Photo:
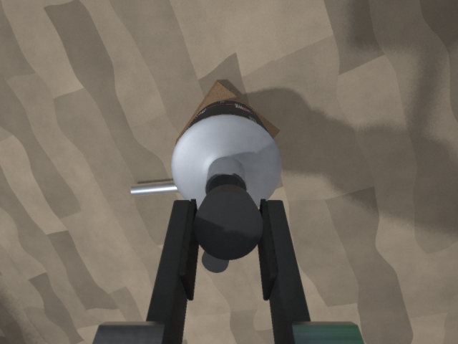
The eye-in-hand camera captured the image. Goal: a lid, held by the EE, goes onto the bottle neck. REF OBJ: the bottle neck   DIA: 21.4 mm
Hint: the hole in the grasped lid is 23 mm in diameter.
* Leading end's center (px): (228, 211)
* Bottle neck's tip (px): (226, 190)
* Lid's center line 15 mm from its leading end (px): (228, 219)
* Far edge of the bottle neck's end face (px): (225, 207)
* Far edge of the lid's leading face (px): (227, 237)
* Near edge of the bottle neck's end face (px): (226, 171)
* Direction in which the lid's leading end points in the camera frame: [-0.01, -0.03, 1.00]
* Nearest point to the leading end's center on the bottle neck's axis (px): (225, 196)
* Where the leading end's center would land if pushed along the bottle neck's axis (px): (228, 204)
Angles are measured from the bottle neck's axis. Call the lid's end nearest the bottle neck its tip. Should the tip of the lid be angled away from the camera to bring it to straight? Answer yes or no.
no
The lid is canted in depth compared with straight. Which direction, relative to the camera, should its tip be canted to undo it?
Toward the camera
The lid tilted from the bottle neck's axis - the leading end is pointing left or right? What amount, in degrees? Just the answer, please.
0.1° left
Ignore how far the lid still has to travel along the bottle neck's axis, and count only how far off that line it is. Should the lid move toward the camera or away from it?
toward
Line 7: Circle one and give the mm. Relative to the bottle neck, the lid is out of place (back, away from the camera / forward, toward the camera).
Back, away from the camera, 9 mm
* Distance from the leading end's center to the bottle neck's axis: 0.009 m
